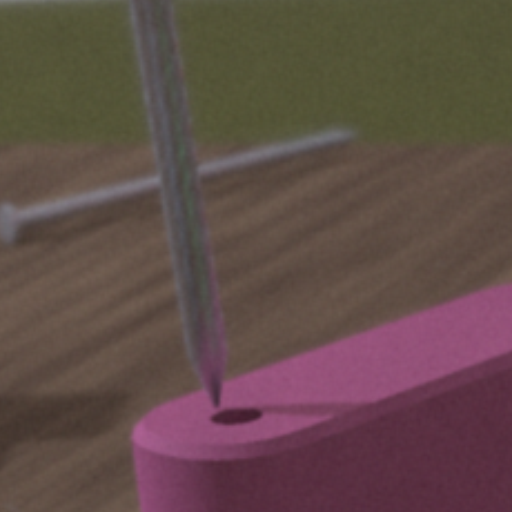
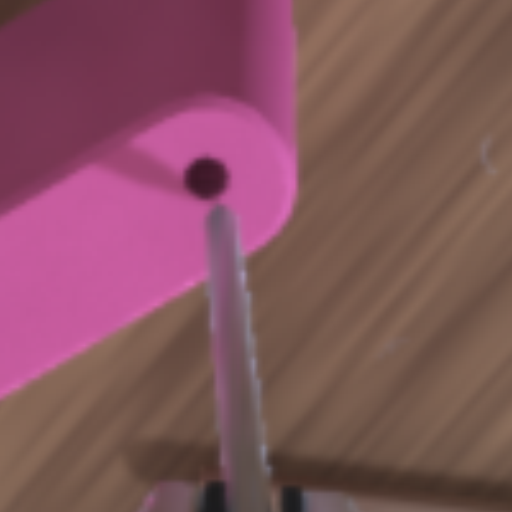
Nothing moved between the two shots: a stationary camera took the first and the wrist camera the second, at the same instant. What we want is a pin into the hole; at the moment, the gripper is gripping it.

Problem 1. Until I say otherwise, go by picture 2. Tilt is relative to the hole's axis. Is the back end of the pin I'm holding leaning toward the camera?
Yes.

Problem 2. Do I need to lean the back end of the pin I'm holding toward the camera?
No.

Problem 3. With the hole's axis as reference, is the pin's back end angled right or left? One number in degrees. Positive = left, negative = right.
-2.8

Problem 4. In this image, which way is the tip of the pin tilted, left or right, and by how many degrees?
Left, 2.8 degrees

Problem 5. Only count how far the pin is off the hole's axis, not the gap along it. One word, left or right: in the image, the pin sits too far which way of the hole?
right

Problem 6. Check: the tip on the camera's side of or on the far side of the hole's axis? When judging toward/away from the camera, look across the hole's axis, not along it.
Far side

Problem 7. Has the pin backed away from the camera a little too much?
Yes

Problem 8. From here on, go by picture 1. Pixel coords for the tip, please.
x=216, y=406

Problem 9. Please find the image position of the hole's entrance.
x=236, y=416

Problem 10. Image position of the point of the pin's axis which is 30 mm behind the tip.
x=156, y=36

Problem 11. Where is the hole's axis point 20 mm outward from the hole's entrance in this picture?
x=207, y=159

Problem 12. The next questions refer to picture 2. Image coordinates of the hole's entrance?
x=206, y=178

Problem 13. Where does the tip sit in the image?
x=219, y=205

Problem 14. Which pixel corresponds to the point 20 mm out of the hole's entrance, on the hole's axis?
x=199, y=294

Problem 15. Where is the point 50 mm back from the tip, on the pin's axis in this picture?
x=244, y=470

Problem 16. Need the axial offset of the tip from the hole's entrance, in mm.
0.2 mm

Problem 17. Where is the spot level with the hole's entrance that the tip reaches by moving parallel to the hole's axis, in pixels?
x=219, y=204

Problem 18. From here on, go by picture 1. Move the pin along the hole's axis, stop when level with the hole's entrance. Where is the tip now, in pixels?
x=216, y=409

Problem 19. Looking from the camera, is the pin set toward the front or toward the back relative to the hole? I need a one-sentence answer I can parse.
It is set toward the back.

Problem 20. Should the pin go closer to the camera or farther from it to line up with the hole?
Closer
